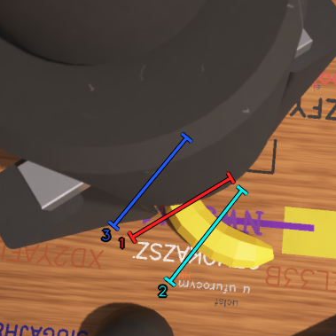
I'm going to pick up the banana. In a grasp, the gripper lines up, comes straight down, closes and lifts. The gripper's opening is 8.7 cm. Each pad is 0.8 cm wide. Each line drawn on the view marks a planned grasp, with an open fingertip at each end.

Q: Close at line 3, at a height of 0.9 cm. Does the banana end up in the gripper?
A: No
